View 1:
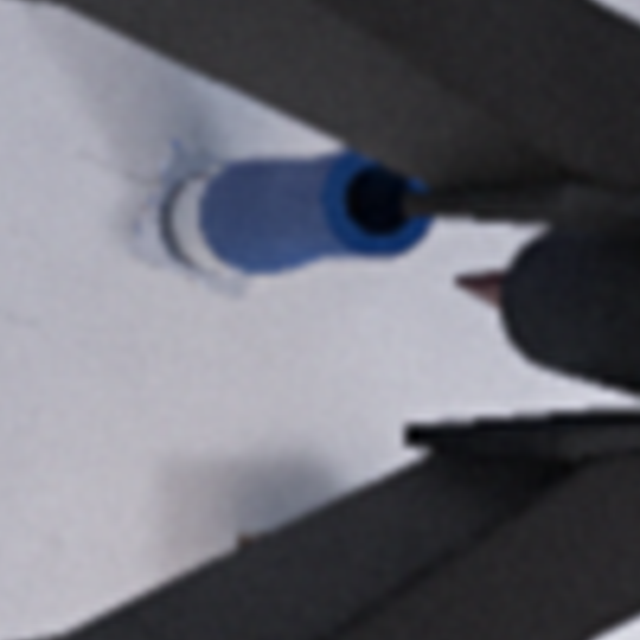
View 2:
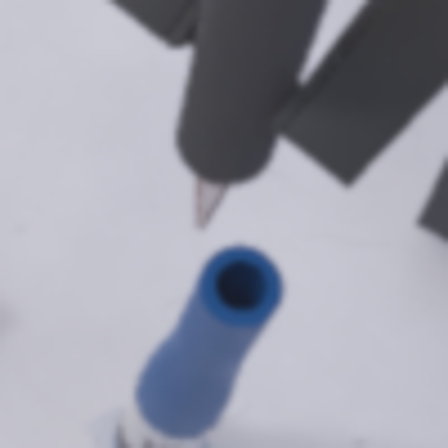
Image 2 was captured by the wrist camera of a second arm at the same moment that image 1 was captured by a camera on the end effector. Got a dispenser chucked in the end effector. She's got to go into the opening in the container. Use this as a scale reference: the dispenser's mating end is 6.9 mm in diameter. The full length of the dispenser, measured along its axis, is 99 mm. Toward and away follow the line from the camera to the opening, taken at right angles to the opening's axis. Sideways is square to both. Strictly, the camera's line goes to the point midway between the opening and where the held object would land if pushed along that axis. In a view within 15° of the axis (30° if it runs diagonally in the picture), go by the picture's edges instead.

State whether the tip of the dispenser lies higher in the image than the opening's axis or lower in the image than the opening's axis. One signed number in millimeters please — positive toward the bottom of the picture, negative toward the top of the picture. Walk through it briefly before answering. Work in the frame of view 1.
Tip at (459, 281), opening at (380, 200)
Gap along the axis ≈ 18.2 mm
Pushed straight in, it lands at (408, 279)
Its miss has a component of 79.7 px toward the bottom of the picture
Scale that way ≈ 9.25 px/mm
Offset = 79.7 / 9.25 = 8.6 mm
=> 8.6
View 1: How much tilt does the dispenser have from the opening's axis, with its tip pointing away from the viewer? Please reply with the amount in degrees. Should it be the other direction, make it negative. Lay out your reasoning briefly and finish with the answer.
If it were straight, the dispenser would be seen about 18° from end-on
It's seen about 18° from end-on
Its tail end leans 18 - 18 = 0°
=> 0
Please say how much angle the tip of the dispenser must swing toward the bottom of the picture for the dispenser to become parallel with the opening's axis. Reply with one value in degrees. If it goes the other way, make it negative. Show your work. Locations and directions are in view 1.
Tip at (459, 281)
30 mm back along its center line: (573, 301)
If it were straight, that would be at (572, 285)
The difference has a component of 15.9 px toward the bottom of the picture
At about 12.34 px/mm, that's 15.9 / 12.34 = 1.3 mm
Its tail end leans asin(1.3 / 30) = 2° that way, so its tip points toward the top of the picture
=> 2
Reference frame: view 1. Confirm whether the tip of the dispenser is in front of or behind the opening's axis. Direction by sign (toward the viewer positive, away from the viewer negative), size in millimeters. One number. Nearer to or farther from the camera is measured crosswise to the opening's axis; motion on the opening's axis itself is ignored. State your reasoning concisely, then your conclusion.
View 1: tip at (459, 281), opening at (380, 200)
View 2: tip at (200, 225), opening at (241, 286)
Let g be the gap along the axis, d the offset away from view 1's camera, and s the offset downward in view 1
s ≈ 8.6 mm
In view 1 it looks 6.5 mm out along the axis: 0.26 g + 0.96 d - 0.09 s = 6.5
In view 2 it looks 4.5 mm out along the axis: 0.34 g - 0.94 d + 0.1 s = 4.5
Solving: g = 18.1 mm, d = 2.7 mm
=> -2.7
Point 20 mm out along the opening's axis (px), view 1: (434, 193)
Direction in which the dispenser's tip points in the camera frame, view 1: [-0.41, -0.08, 0.91]
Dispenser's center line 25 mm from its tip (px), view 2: (221, 152)
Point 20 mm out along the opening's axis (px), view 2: (265, 242)
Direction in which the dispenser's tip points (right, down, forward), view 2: [-0.06, 0.38, 0.92]
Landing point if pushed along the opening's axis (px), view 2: (183, 266)
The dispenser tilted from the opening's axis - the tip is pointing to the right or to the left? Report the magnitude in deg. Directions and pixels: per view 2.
2° right
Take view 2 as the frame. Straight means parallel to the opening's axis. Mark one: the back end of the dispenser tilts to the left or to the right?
left
